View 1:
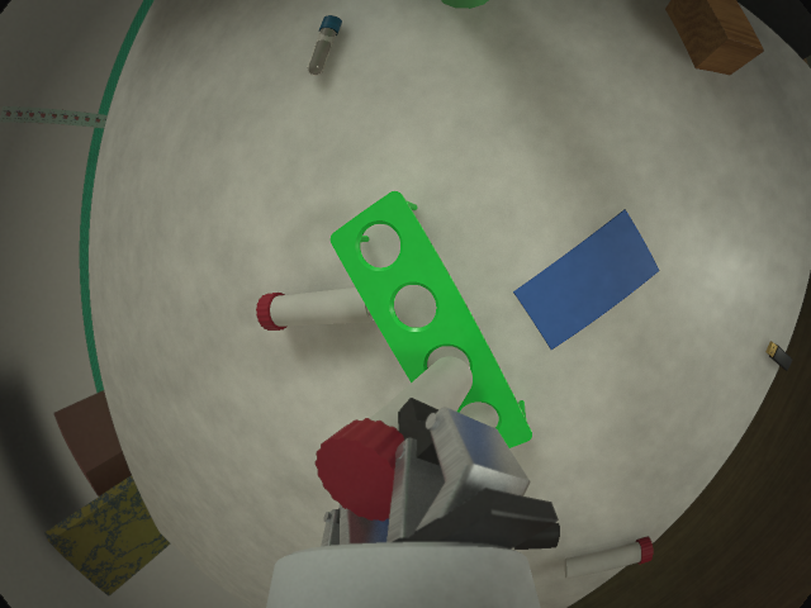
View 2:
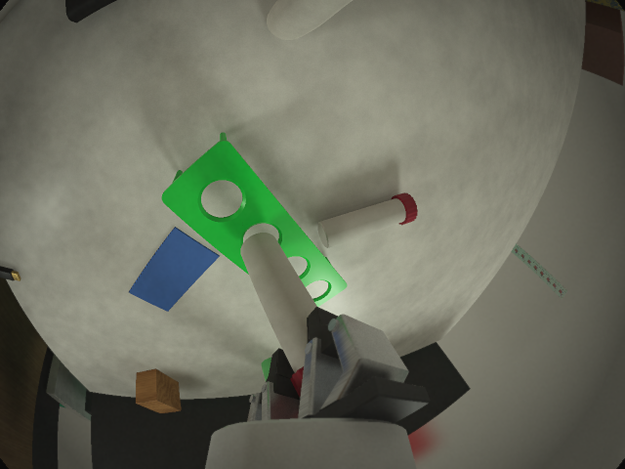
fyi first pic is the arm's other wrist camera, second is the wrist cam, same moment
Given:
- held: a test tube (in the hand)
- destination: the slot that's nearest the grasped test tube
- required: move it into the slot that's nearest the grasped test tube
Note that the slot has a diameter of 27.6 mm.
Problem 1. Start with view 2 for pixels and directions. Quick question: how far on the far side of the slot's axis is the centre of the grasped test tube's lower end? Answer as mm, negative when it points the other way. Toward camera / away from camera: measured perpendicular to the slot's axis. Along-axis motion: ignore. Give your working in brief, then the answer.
View 2: leading end at (258, 247), slot at (261, 240)
View 1: leading end at (451, 377), slot at (447, 367)
Let g be the gap along the axis, d the offset away from view 2's camera, and s the offset to the right in view 2
s ≈ -3.5 mm
In view 2 it looks 3.9 mm out along the axis: 0.6 g + 0.8 d + 0.01 s = 3.9
In view 1 it looks 4.8 mm out along the axis: 0.42 g - 0.82 d + 0.38 s = 4.8
Solving: g = 9.8 mm, d = -2.4 mm
So: -2.4
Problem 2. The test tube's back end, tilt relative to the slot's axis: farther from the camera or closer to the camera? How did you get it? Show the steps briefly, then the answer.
Leading end at (258, 247)
50 mm back along its center line: (287, 302)
If it were straight, that would be at (275, 302)
The difference has a component of 5.0 px farther from the camera
At about 1.09 px/mm, that's 5.0 / 1.09 = 4.6 mm
Its back end leans asin(4.6 / 50) = 5° that way, so its leading end points closer to the camera
So: Farther
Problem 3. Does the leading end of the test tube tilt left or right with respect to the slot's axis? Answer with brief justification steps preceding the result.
Leading end at (258, 247)
50 mm back along its center line: (287, 302)
If it were straight, that would be at (275, 302)
The difference has a component of 10.5 px right
At about 1.8 px/mm, that's 10.5 / 1.8 = 5.8 mm
Its back end leans asin(5.8 / 50) = 7° that way, so its leading end points left
So: Left
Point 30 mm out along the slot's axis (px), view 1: (438, 388)
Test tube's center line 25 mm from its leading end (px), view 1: (438, 392)
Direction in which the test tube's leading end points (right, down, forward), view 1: [0.40, -0.11, 0.91]
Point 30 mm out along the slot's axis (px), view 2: (270, 267)
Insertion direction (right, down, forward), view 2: [-0.35, -0.56, 0.76]
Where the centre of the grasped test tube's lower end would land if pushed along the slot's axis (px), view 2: (256, 239)
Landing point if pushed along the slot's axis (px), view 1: (453, 371)
